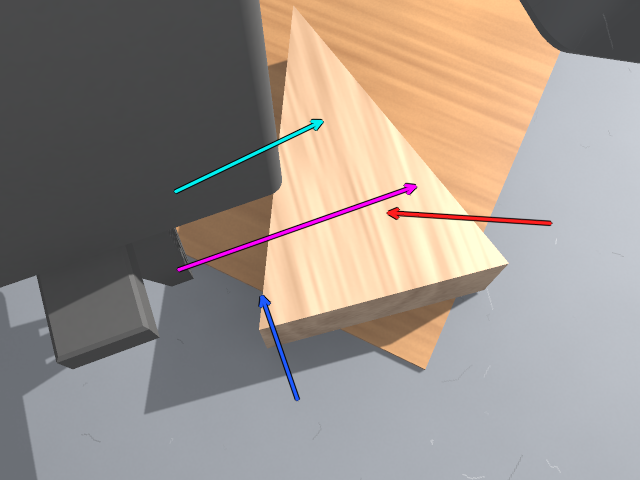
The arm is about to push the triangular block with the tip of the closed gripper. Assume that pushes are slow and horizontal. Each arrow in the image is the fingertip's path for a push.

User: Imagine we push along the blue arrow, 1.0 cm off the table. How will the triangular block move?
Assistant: It slides, and turns clockwise by about 20° (seen from above).
